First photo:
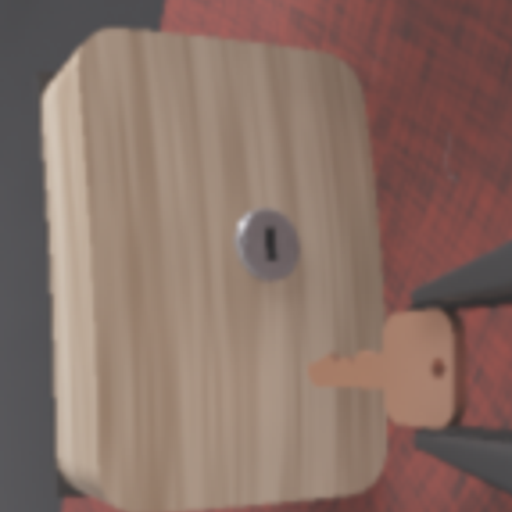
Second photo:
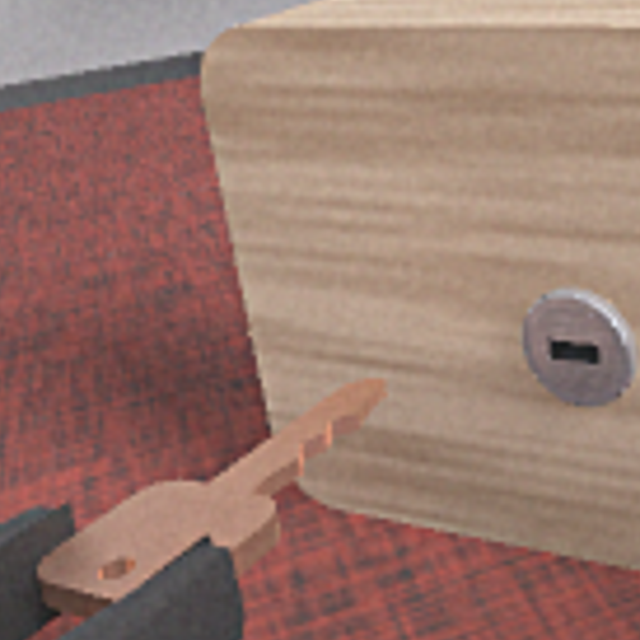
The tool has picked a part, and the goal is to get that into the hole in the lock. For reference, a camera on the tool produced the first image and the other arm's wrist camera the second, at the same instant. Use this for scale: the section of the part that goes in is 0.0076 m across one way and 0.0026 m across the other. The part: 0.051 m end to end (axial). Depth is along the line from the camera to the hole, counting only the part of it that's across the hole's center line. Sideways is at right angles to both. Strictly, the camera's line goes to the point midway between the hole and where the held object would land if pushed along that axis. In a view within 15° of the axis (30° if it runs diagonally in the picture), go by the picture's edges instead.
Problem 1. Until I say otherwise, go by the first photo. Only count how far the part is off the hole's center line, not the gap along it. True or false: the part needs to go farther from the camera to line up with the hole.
False
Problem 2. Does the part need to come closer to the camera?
Yes.
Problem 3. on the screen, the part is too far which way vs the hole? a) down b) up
a
